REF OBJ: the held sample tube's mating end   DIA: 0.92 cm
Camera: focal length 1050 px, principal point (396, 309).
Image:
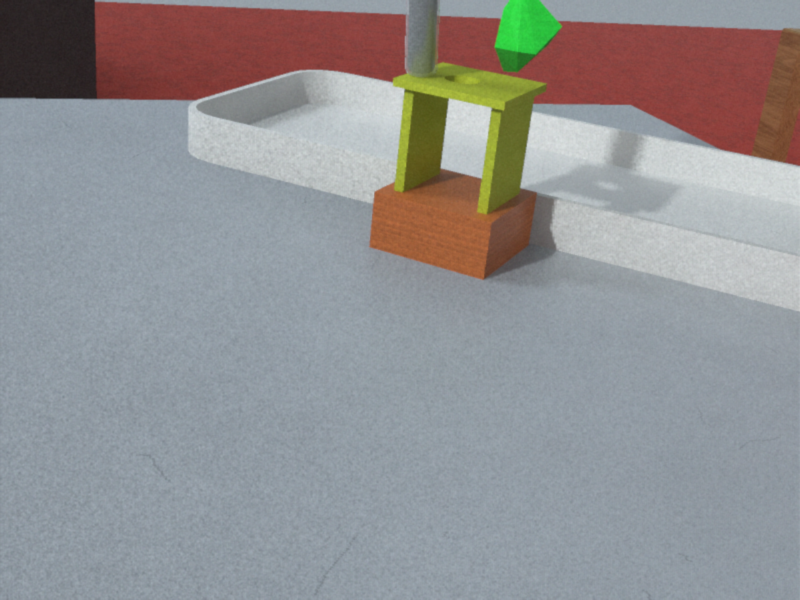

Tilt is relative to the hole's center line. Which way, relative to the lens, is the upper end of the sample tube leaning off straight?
Toward the lens
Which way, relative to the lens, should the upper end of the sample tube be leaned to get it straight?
Away from the lens
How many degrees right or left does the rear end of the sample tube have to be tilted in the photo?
3.9° right.
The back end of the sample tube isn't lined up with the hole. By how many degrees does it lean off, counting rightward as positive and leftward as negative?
-3.9°
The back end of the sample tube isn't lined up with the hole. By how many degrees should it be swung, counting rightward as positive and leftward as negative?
+3.9°
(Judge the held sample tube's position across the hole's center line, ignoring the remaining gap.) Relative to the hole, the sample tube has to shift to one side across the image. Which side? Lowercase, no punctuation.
right
